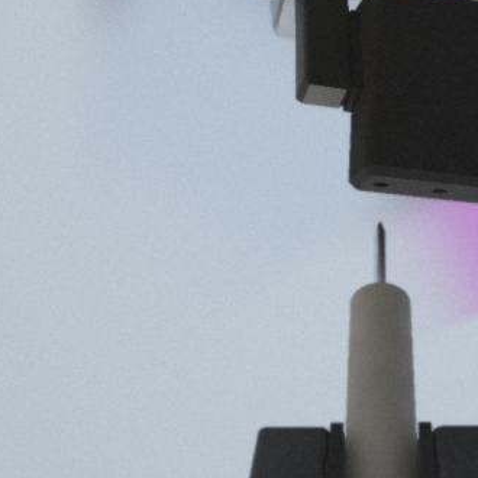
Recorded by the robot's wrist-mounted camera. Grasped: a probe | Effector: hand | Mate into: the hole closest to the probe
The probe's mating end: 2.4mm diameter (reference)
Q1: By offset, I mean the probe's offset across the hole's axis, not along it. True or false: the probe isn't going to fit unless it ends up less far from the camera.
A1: False
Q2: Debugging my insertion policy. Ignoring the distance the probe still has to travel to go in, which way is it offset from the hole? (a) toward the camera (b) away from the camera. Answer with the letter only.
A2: a
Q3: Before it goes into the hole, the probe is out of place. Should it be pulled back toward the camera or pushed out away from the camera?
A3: Pushed out
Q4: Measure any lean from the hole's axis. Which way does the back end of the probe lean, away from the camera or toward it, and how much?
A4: Toward the camera, 38 degrees.
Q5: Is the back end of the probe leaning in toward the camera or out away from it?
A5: toward
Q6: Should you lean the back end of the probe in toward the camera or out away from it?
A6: away
